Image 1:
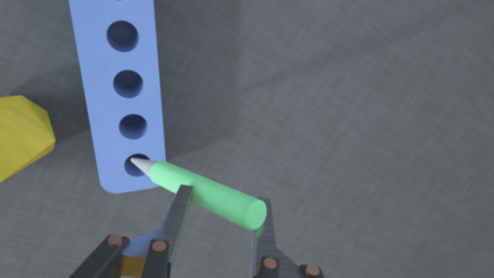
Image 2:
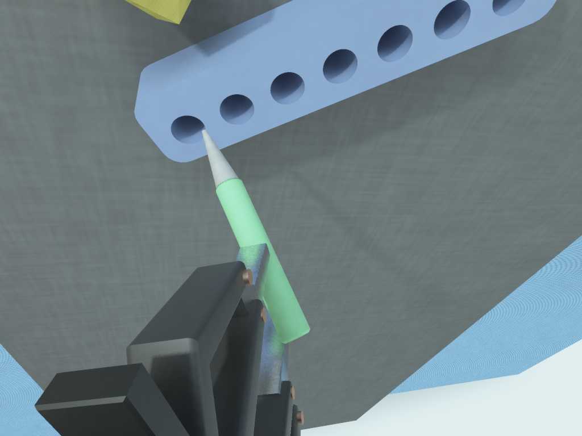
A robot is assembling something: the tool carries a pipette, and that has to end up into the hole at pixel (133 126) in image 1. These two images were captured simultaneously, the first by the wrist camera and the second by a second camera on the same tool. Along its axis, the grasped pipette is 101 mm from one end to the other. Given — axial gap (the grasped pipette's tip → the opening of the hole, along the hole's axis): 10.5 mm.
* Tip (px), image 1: [132, 159]
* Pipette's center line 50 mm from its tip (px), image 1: [182, 182]
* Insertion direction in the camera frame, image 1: [-0.33, -0.39, 0.86]
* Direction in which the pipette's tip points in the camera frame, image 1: [-0.72, -0.18, 0.67]
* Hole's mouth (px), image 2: [237, 109]
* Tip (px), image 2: [204, 131]
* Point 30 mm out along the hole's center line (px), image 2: [243, 148]
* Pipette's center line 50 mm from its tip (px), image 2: [246, 225]
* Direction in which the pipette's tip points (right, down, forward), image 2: [-0.42, -0.87, 0.25]
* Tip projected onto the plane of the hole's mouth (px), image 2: [203, 118]
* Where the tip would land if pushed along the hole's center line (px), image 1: [131, 152]
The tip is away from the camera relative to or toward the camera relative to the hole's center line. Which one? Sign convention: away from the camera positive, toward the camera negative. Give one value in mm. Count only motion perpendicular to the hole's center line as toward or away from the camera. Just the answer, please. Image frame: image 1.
16.5
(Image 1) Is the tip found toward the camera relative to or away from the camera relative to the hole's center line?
Away
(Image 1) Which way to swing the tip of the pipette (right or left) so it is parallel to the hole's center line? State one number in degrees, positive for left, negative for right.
-26
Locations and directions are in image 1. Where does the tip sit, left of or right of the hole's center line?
Left
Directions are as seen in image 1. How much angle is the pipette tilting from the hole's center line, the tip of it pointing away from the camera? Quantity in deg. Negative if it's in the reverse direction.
9
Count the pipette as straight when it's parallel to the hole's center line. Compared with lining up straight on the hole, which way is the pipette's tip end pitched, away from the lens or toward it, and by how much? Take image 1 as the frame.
Away from the lens, 9°
